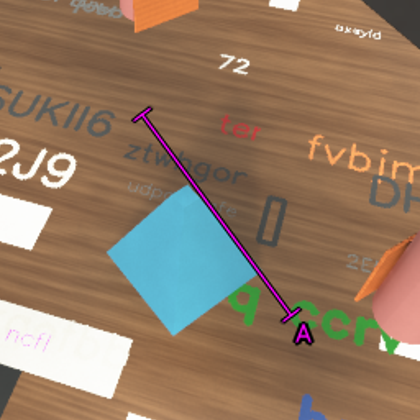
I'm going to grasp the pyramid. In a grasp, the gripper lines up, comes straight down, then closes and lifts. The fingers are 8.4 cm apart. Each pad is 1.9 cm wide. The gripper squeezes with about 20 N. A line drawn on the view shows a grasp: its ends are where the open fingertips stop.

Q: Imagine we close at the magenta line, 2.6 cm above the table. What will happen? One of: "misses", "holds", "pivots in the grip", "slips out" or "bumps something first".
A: holds
